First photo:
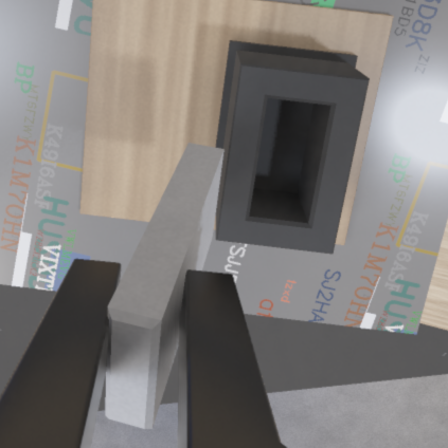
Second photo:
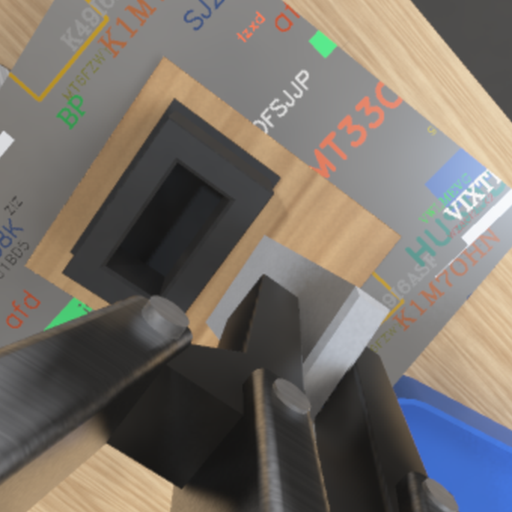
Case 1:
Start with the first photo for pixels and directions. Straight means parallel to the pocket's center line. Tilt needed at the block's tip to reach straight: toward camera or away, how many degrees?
Away, 8.4°
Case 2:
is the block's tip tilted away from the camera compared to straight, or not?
no
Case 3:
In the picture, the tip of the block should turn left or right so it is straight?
left
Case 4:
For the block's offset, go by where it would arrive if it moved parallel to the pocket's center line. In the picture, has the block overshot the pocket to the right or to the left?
It has overshot to the left.
